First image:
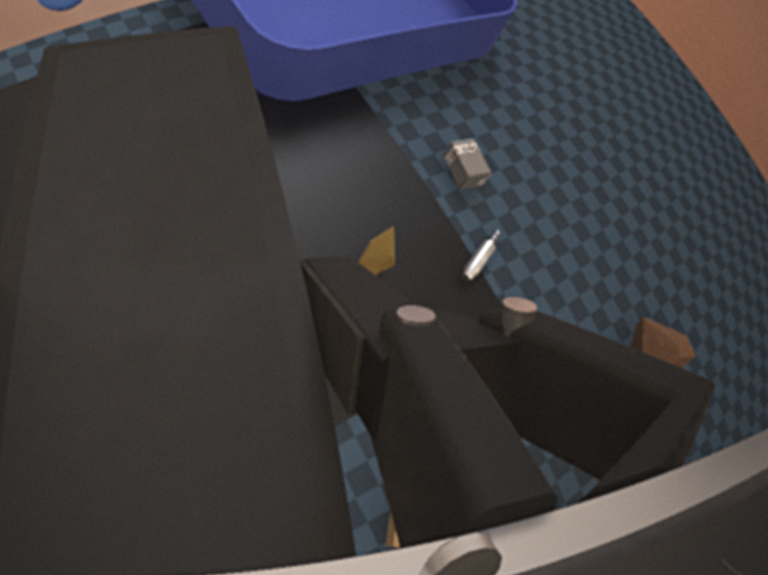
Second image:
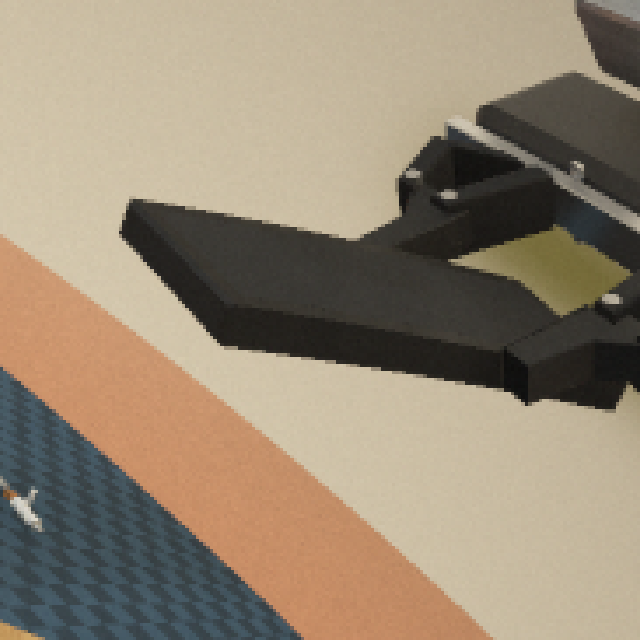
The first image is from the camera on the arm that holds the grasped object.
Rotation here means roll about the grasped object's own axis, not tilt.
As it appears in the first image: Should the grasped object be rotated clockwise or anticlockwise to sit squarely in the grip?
Clockwise
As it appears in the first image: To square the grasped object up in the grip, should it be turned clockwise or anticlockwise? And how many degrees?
Clockwise, 5 deg
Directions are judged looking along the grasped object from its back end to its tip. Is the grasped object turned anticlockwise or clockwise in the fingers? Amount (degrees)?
Anticlockwise, 5 deg
